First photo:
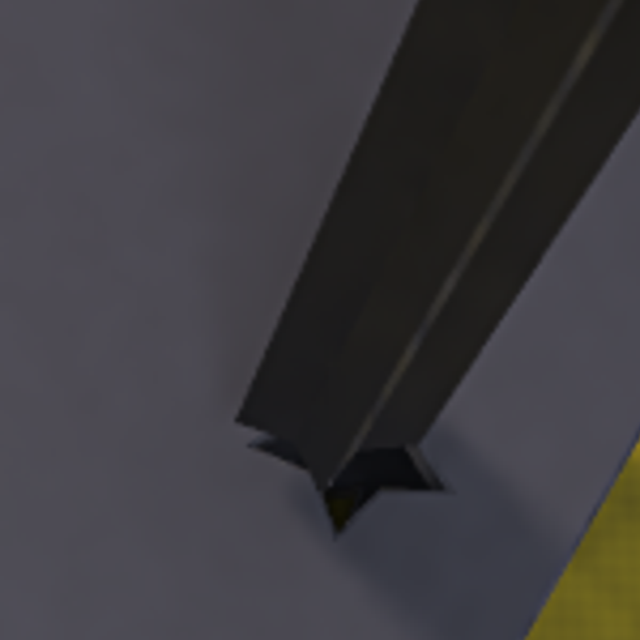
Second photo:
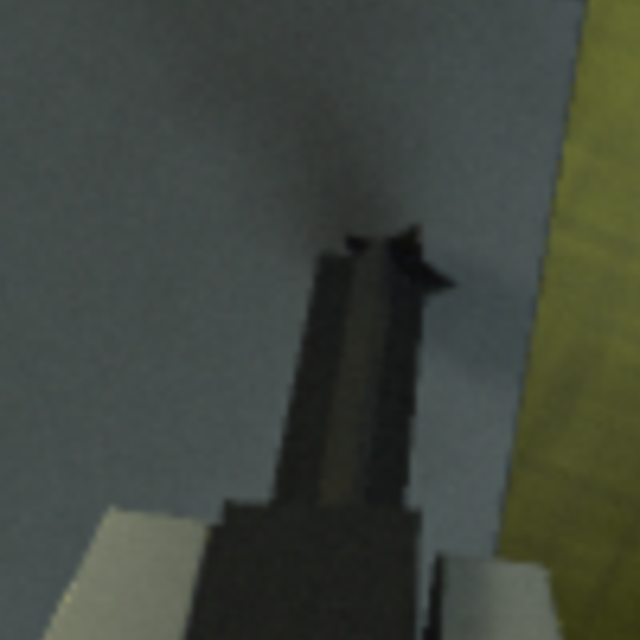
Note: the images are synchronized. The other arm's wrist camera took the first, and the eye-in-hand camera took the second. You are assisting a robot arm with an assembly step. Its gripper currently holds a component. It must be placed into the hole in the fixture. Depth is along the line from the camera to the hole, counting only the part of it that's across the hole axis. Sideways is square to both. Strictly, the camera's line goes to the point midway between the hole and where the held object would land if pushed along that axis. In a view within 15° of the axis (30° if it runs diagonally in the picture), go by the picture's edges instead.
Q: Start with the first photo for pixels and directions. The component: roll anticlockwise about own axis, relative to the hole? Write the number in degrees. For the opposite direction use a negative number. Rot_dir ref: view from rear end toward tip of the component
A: 6
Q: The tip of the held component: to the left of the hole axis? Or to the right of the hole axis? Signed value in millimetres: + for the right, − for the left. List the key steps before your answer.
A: Tip at [329, 406], hole at [356, 437]
Gap along the axis ≈ 2.4 mm
Pushed straight in, it lands at [320, 421]
Its miss has a component of 39.5 px to the left
Scale that way ≈ 15.6 px/mm
Offset = 39.5 / 15.6 = 2.5 mm
Final answer: -2.5
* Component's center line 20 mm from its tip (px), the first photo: [408, 256]
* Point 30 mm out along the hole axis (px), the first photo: [494, 207]
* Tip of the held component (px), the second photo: [366, 285]
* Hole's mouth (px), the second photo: [392, 276]
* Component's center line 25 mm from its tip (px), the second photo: [350, 396]
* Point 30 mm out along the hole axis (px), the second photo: [377, 411]
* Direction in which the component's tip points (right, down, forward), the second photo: [0.08, -0.40, 0.91]
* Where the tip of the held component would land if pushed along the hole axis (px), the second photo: [367, 275]
